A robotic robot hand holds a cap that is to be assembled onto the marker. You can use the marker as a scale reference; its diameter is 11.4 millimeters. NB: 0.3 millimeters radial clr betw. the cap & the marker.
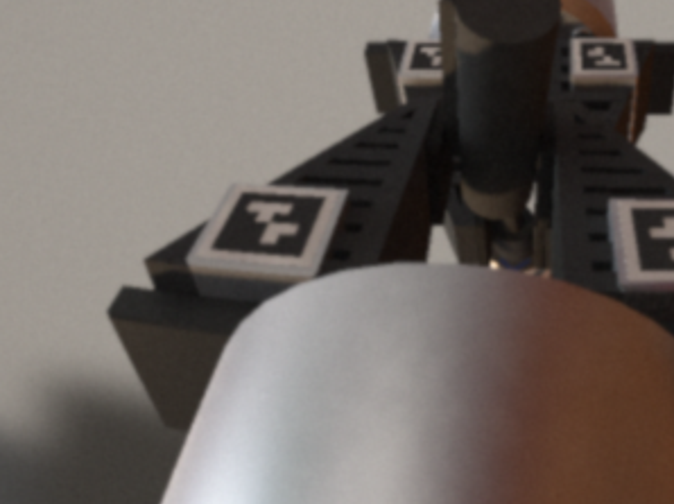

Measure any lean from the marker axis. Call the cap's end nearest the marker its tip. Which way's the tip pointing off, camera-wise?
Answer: Toward the camera.
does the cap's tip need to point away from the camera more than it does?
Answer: yes
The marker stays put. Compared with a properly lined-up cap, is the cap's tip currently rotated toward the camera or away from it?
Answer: The tip is rotated 4° toward the camera.
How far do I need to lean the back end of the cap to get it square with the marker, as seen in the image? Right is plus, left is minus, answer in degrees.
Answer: -7°
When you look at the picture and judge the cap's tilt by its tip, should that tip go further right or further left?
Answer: The tip should go further right.
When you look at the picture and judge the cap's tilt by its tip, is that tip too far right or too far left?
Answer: The tip is too far left.
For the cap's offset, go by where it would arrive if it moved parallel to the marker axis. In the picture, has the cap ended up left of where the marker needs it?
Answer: Yes
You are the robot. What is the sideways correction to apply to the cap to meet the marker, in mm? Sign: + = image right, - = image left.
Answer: +1.7 mm
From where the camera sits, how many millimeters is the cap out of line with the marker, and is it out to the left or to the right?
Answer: 1.7 mm, to the left
